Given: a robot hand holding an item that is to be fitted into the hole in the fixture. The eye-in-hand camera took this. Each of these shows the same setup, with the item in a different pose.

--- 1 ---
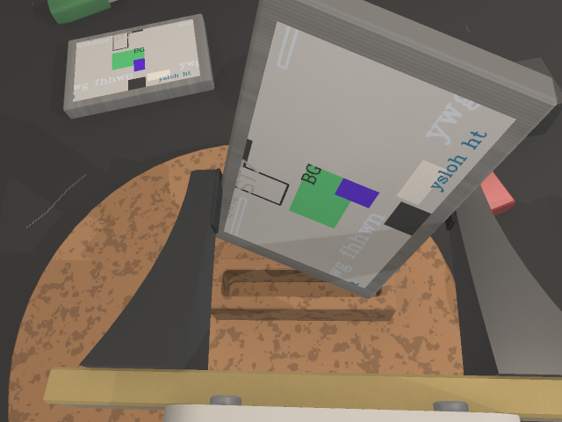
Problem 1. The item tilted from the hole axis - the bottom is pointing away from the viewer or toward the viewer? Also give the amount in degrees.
6° toward
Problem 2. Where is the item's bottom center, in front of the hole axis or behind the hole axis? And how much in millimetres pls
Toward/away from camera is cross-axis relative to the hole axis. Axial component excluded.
2 mm behind
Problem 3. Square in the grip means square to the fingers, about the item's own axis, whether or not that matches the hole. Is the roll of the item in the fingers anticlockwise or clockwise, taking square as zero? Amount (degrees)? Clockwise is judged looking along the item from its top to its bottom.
15° clockwise
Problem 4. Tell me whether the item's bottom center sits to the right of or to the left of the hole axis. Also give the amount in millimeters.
1 mm left
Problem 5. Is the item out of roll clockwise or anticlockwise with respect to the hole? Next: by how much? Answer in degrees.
16° clockwise
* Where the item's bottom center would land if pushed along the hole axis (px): (296, 275)

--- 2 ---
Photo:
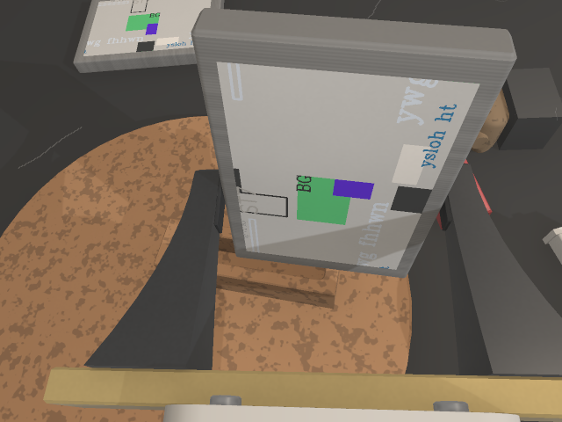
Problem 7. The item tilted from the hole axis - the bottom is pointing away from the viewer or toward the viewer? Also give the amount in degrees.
6° toward
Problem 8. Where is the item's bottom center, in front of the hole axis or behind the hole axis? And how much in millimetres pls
10 mm in front
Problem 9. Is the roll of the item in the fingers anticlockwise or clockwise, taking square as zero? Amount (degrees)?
6° clockwise
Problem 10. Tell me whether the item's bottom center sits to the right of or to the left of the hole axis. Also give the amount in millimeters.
21 mm right
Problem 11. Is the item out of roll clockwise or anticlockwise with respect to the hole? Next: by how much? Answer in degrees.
3° anticlockwise
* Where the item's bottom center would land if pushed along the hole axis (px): (320, 266)
